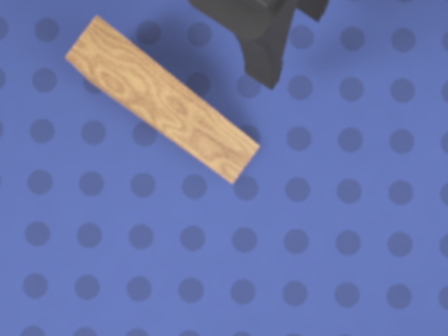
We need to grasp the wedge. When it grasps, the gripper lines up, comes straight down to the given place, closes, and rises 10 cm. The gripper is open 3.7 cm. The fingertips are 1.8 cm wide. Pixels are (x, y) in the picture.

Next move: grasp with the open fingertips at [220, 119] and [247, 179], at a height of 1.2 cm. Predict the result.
A finger hits the wedge on the way in.
